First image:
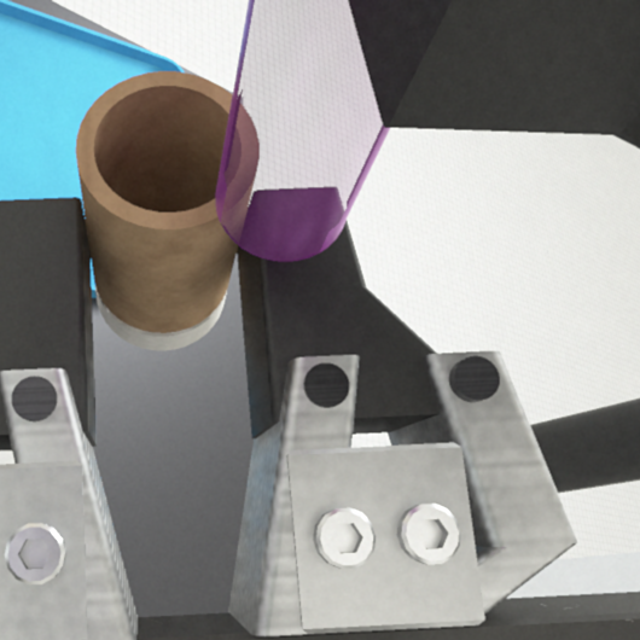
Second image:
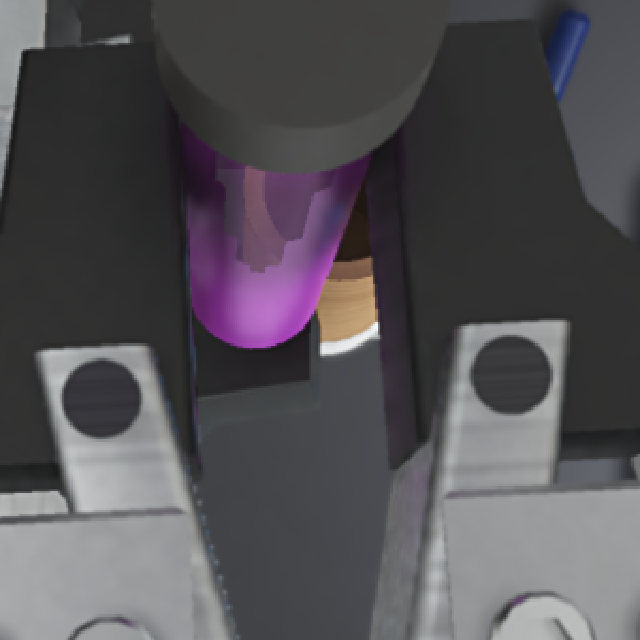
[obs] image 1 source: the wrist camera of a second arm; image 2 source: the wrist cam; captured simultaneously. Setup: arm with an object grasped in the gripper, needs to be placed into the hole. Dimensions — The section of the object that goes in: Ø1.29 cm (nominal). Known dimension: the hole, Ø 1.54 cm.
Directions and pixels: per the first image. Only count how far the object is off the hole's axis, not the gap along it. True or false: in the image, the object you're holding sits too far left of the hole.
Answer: False

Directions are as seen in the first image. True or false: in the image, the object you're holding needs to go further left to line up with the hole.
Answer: True

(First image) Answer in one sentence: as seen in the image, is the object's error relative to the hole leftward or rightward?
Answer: Its error is rightward.

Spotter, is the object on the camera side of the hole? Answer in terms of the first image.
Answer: Yes

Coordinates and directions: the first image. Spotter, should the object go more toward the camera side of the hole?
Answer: No

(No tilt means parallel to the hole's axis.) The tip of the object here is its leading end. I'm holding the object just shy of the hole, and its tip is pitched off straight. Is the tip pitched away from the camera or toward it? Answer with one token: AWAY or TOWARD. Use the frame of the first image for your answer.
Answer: TOWARD

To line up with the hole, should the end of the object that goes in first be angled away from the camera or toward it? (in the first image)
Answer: away

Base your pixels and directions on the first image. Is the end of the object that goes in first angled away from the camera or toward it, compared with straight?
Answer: toward
